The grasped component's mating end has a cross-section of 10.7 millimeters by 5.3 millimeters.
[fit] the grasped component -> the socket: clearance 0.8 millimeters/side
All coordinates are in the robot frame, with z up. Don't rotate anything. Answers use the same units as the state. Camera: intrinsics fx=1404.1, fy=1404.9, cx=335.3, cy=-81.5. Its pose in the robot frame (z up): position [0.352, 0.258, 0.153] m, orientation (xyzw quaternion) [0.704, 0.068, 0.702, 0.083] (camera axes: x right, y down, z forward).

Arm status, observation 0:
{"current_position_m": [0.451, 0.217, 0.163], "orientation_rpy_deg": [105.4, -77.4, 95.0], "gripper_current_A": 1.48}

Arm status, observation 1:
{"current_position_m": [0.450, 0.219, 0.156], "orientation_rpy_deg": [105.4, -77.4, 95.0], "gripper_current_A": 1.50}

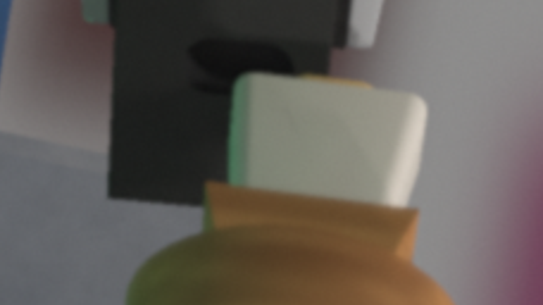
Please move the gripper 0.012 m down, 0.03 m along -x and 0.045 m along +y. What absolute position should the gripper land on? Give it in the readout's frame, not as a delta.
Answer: [0.420, 0.264, 0.144]
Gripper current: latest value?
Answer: 1.50 A
